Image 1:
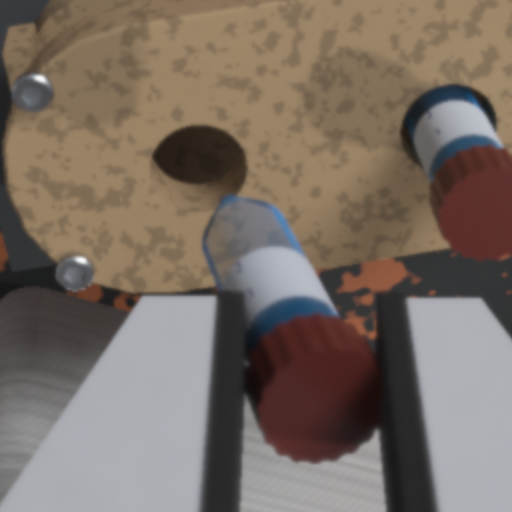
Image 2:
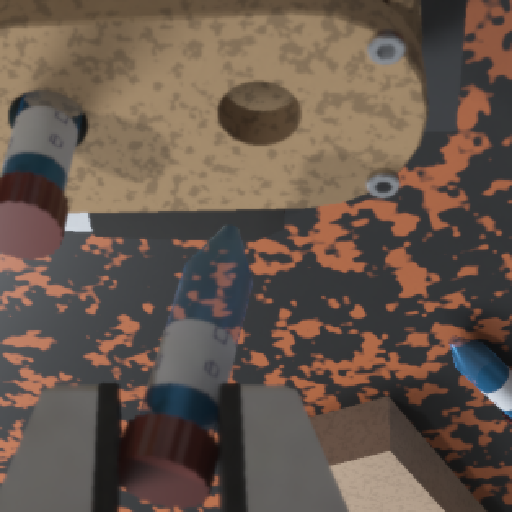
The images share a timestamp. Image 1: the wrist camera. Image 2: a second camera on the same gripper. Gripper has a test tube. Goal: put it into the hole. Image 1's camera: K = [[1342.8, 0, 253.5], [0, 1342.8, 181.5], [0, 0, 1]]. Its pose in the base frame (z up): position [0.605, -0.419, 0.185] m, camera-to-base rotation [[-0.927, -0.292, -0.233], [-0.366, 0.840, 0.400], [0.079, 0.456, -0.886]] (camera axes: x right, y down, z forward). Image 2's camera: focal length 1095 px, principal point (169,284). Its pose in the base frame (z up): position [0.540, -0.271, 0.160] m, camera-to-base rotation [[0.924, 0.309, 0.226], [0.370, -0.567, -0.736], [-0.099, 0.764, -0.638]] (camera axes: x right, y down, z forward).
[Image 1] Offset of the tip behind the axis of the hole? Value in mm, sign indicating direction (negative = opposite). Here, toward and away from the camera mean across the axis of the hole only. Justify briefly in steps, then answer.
Image 1: tip at (229,204), hole at (198,169)
Image 2: tip at (231,230), hole at (259,114)
Let g be the gap along the axis, d the offset away from image 1's camera, and s the offset to the right in image 1
s ≈ 2.8 mm
In image 1 it looks 3.8 mm out along the axis: 0.45 g + 0.89 d - 0.02 s = 3.8
In image 2 it looks 14.3 mm out along the axis: 0.66 g - 0.75 d + 0.05 s = 14.3
Solving: g = 16.8 mm, d = -4.1 mm
Answer: -4.1
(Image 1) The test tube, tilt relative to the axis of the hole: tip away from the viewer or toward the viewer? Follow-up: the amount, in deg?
away, 1°
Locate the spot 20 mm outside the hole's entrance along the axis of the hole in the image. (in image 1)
(207,260)
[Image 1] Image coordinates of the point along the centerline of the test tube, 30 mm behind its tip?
(306,368)
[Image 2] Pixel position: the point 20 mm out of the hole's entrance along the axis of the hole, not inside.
(251,227)
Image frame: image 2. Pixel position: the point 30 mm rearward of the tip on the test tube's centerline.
(172,438)
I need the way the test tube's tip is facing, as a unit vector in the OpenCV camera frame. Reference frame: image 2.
[0.24, -0.76, 0.60]
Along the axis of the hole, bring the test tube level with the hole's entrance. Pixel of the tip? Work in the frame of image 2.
(238,138)
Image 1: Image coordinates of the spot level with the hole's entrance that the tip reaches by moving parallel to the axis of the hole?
(219,133)
